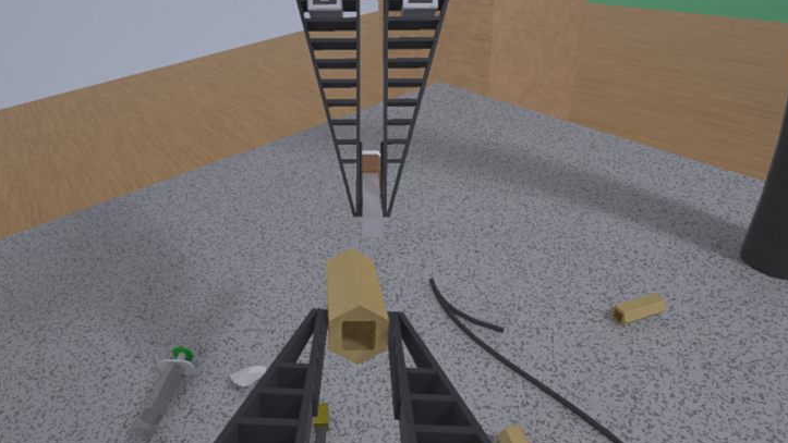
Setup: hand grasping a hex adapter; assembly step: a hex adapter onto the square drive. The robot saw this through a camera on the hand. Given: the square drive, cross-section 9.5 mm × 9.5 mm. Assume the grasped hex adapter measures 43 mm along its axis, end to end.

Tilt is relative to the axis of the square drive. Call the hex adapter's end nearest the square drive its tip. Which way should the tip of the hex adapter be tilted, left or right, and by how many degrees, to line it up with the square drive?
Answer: Right, 5 degrees

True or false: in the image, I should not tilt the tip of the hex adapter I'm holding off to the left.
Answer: True

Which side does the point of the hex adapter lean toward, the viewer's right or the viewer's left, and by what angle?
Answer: The viewer's left, 5°

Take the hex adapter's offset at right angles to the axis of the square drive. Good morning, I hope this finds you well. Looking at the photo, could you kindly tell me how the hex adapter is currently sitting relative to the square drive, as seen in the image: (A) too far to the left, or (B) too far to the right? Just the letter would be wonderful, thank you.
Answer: A

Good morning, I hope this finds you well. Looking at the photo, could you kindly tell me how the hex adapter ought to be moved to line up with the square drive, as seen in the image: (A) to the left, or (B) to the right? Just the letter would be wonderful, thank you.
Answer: B
